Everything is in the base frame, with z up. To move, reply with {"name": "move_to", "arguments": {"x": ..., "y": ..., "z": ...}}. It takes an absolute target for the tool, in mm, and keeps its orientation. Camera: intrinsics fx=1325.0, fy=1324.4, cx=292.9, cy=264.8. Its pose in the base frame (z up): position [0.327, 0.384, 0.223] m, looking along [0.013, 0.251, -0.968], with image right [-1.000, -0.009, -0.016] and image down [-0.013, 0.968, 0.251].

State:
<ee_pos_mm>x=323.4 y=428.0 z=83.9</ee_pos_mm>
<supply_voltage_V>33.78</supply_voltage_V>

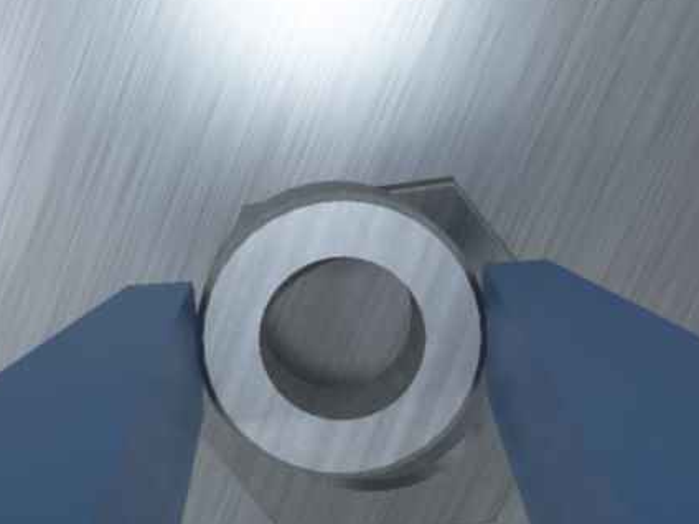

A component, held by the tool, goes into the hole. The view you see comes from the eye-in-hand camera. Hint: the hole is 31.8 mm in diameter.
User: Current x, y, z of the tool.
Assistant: x=323.4 y=428.0 z=83.9
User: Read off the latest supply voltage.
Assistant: 33.78 V
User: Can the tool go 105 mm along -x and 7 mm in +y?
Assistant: {"name": "move_to", "arguments": {"x": 218.4, "y": 435.0, "z": 83.9}}
